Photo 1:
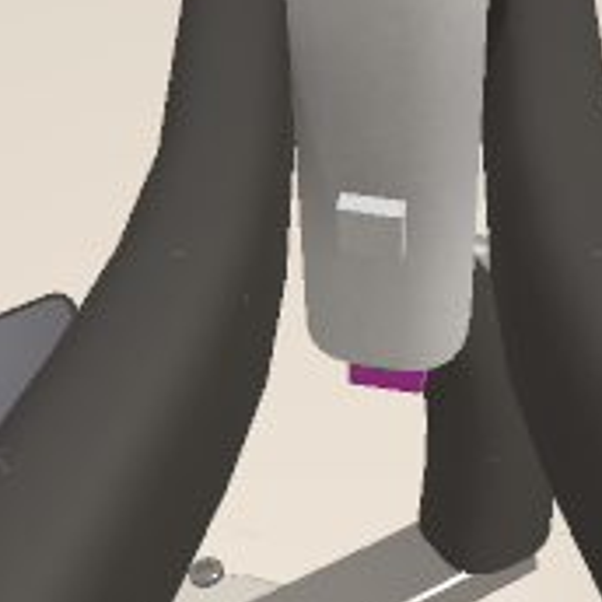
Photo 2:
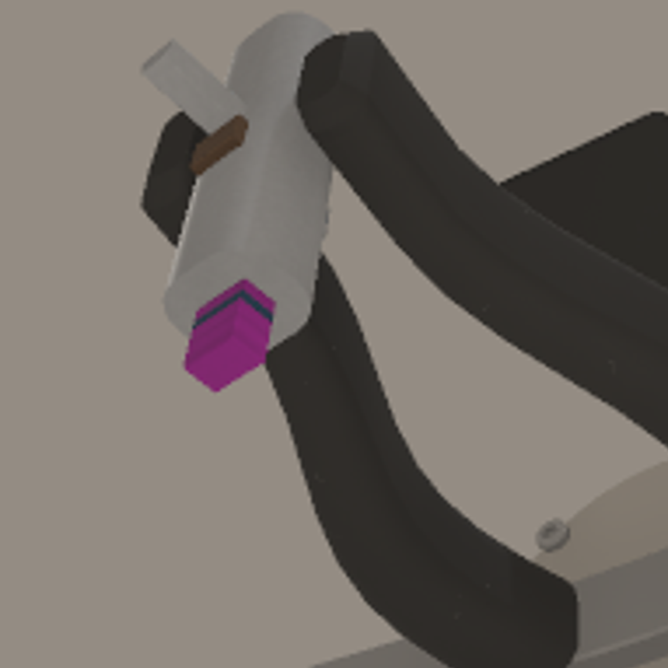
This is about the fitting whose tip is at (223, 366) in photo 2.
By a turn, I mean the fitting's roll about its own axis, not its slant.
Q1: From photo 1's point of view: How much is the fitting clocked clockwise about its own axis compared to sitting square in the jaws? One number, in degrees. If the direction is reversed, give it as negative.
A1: +11
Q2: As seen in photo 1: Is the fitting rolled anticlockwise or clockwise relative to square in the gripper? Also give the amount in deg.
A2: Clockwise, 11°
